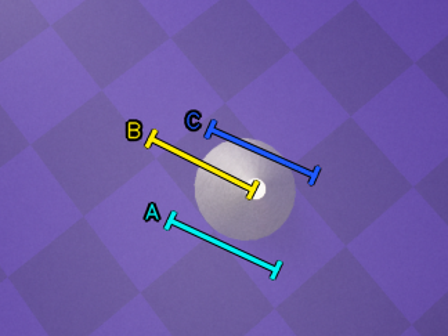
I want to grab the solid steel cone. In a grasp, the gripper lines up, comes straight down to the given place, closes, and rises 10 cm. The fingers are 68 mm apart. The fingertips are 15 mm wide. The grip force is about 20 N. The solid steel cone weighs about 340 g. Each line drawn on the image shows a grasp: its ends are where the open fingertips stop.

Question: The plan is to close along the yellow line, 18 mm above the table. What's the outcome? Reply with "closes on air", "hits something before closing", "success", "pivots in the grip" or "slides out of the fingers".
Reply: hits something before closing
